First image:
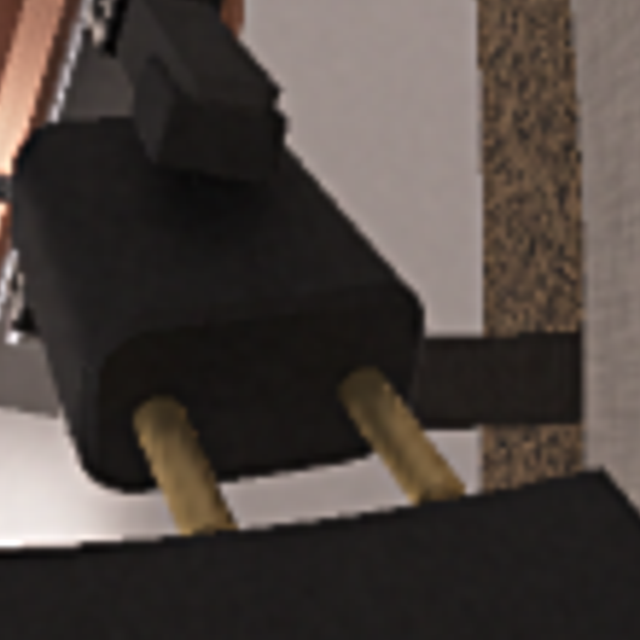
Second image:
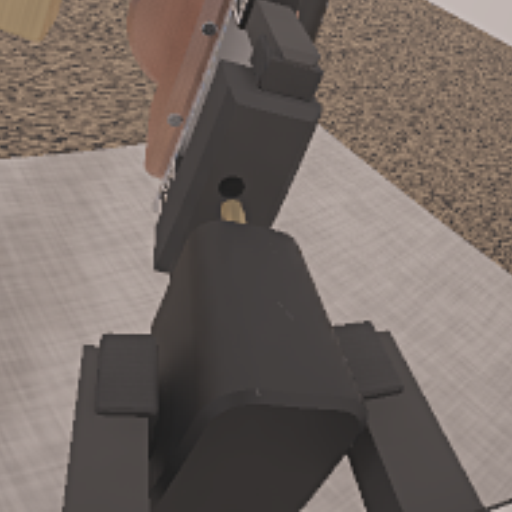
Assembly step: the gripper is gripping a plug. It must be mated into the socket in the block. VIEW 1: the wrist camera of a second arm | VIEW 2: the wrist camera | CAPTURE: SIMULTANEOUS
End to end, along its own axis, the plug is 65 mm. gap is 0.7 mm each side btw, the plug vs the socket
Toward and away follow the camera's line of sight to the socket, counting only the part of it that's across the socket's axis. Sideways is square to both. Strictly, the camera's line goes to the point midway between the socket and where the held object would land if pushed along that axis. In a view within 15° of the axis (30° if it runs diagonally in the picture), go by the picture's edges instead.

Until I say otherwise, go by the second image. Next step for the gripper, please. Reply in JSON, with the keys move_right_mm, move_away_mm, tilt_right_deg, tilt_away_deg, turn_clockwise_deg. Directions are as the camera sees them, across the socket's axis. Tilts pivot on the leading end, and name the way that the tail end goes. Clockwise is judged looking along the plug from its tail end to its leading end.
{"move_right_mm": 0.8, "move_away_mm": -1.8, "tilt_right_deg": 0, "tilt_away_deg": 5, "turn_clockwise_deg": 1}

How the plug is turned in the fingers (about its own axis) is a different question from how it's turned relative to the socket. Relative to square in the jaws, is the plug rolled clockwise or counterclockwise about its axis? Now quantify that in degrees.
15° clockwise
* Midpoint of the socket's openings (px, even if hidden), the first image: (331, 577)
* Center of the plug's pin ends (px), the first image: (333, 526)
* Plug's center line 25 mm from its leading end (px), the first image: (240, 365)
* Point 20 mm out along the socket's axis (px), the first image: (268, 435)
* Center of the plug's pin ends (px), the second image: (216, 244)
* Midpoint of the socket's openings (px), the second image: (216, 221)
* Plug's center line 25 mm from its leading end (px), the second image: (226, 311)
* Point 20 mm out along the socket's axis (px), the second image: (224, 275)
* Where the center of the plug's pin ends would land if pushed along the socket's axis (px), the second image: (214, 228)
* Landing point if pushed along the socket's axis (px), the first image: (356, 574)
